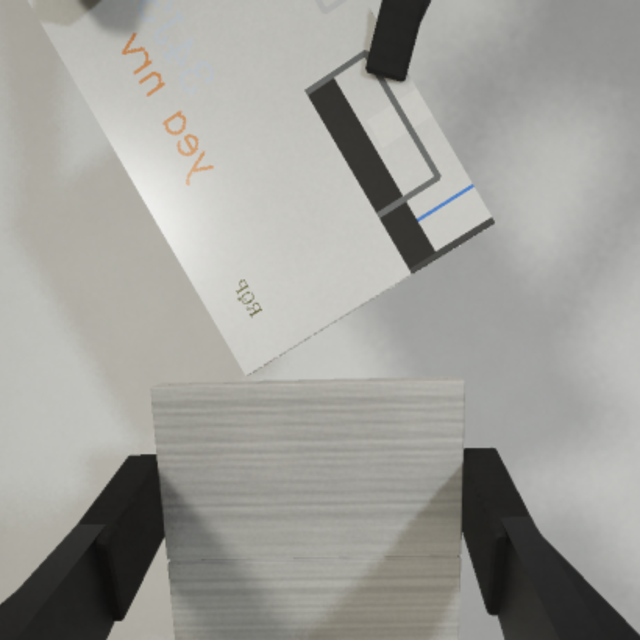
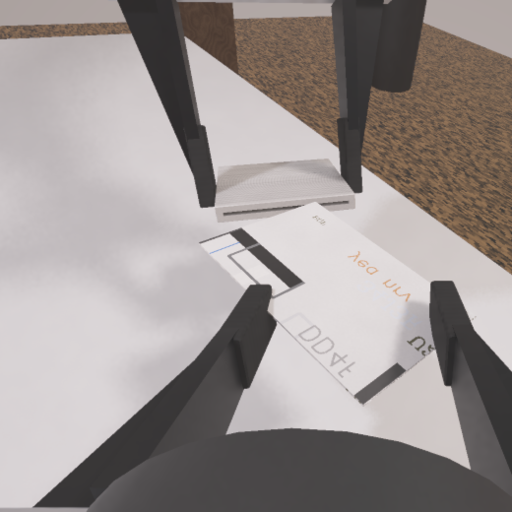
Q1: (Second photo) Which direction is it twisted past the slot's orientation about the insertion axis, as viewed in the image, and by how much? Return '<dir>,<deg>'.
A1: clockwise,2
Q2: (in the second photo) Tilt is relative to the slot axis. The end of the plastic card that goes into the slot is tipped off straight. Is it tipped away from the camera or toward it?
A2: toward
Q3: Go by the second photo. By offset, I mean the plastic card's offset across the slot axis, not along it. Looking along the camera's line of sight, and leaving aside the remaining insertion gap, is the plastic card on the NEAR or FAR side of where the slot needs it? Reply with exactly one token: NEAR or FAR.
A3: NEAR
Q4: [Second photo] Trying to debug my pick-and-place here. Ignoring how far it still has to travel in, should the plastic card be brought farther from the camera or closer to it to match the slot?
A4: Farther
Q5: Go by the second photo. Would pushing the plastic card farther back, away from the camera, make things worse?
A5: No
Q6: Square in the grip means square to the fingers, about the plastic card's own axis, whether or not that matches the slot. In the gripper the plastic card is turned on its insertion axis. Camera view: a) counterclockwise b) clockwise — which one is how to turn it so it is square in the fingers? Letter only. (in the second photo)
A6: a
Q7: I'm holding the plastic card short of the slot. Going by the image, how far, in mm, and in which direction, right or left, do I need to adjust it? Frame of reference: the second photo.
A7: 11.6 mm, right
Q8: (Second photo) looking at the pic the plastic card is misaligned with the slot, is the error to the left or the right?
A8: to the left
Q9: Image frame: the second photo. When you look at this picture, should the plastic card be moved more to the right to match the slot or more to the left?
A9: right
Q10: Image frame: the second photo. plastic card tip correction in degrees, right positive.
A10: 27
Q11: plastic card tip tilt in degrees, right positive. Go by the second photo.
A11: -27
